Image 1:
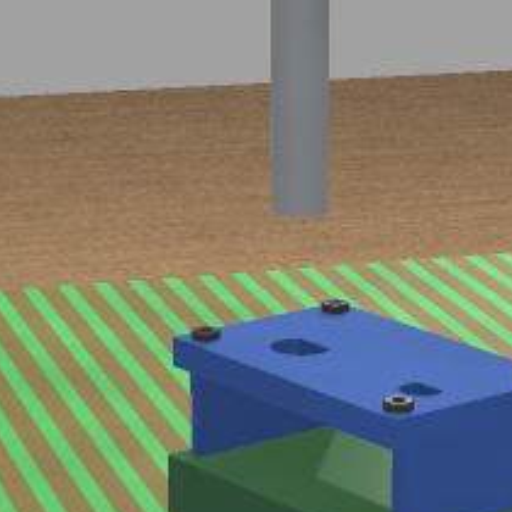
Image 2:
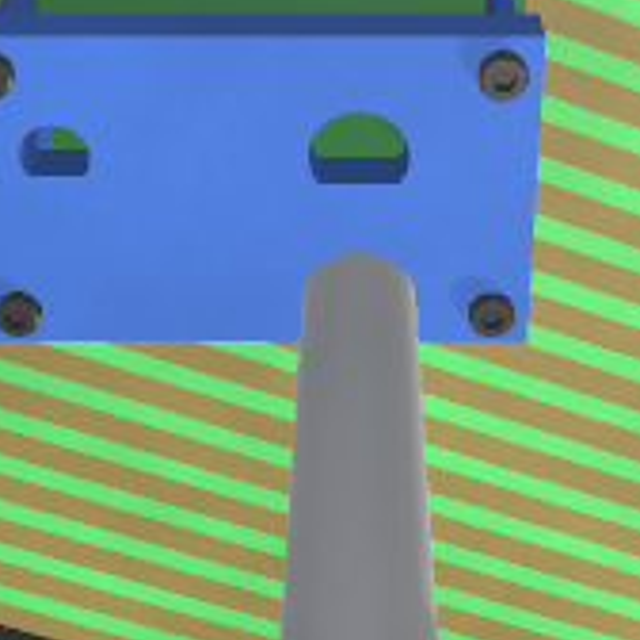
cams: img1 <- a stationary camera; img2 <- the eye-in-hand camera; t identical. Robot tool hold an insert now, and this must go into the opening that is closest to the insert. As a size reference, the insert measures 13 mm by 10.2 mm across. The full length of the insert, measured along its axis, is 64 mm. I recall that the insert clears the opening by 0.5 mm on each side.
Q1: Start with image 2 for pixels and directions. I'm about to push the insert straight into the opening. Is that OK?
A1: Yes. It's lined up and straight, so slide it straight in.
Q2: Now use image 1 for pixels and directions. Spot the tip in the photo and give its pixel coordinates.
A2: [300, 210]
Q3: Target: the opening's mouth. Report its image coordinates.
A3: [301, 346]
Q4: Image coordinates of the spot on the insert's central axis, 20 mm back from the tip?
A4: [300, 121]
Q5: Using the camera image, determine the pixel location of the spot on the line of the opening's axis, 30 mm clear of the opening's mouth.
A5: [301, 218]
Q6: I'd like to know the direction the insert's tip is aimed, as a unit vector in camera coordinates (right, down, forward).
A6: [0.00, 0.93, 0.36]
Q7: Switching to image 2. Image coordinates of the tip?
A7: [358, 299]
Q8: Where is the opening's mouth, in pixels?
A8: [358, 157]
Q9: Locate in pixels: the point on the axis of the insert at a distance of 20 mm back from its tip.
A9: [358, 423]
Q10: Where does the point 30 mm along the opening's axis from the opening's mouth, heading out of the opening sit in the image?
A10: [358, 291]
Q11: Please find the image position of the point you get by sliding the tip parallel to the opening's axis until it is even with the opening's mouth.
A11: [359, 156]
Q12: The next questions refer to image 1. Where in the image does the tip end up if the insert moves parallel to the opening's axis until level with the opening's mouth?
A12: [300, 346]
